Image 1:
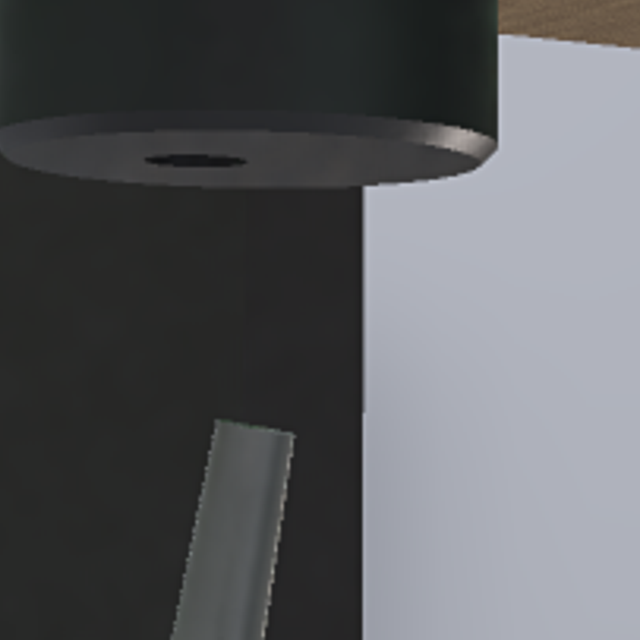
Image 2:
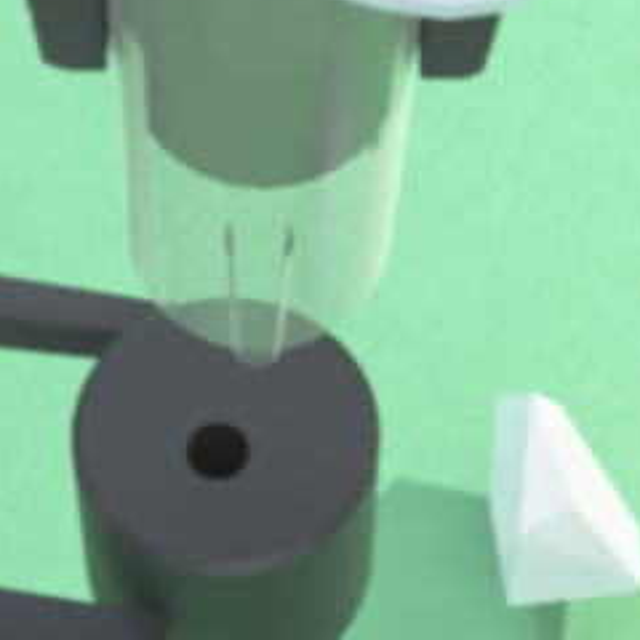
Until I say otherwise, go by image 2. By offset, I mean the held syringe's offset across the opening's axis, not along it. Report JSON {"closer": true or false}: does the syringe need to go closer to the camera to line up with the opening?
{"closer": true}
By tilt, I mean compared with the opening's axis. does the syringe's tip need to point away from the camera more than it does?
no
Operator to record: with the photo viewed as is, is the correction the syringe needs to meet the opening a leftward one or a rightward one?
Leftward
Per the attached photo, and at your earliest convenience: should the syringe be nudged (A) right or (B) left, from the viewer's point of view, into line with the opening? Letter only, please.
B
